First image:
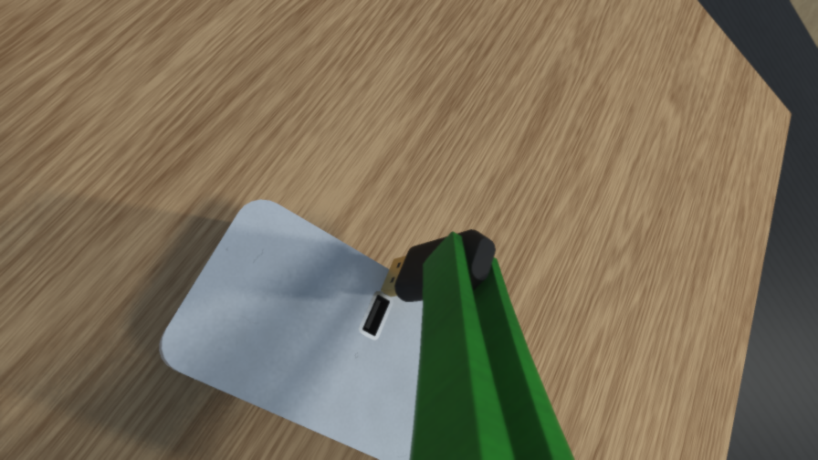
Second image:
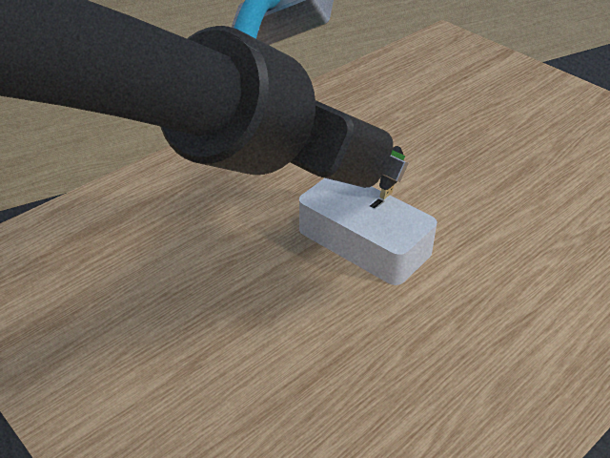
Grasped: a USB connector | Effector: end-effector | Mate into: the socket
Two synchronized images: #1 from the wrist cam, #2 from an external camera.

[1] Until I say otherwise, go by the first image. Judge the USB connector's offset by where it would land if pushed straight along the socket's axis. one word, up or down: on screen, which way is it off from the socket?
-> up

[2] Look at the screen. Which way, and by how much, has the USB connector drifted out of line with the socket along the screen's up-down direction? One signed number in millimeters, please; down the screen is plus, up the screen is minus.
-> -10 mm

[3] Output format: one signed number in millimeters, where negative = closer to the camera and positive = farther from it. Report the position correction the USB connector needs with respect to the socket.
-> -9

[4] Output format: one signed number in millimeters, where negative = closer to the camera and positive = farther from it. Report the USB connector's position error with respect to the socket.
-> 9

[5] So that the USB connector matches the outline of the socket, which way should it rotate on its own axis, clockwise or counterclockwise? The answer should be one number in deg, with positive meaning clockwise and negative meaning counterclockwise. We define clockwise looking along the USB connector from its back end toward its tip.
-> 1

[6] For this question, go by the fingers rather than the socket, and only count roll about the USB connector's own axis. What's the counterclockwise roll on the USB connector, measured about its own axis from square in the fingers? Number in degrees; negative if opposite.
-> 0

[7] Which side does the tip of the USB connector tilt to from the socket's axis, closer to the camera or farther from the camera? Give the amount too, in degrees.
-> 4 deg closer

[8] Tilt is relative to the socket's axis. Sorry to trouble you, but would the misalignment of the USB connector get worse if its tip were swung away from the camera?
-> No

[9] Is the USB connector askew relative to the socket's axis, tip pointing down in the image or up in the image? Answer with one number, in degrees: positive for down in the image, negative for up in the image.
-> -3

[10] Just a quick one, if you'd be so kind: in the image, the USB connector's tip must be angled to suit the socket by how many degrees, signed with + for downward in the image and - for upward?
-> +3°
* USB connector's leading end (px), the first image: (392, 277)
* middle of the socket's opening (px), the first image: (376, 315)
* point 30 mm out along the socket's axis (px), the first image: (422, 306)
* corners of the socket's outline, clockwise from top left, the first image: (377, 293), (390, 301), (375, 336), (361, 329)
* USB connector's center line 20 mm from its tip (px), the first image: (426, 270)
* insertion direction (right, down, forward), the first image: [-0.46, 0.21, 0.86]
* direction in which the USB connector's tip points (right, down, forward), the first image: [-0.53, 0.17, 0.83]
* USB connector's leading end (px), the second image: (386, 195)
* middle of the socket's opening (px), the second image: (376, 203)
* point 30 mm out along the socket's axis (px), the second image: (379, 172)
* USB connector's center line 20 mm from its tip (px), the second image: (389, 175)
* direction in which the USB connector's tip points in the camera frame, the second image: [-0.08, 0.71, 0.70]
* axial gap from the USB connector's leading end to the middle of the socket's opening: 0 mm
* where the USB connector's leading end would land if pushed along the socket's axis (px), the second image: (385, 195)
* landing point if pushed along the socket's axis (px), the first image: (391, 277)

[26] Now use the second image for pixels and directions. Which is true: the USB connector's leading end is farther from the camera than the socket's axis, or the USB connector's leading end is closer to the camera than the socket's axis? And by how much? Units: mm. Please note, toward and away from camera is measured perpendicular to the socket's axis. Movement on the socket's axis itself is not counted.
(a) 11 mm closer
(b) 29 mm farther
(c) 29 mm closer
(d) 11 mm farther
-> d

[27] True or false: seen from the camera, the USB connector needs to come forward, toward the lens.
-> True

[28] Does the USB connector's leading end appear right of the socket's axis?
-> yes

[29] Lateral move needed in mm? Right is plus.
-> -7 mm
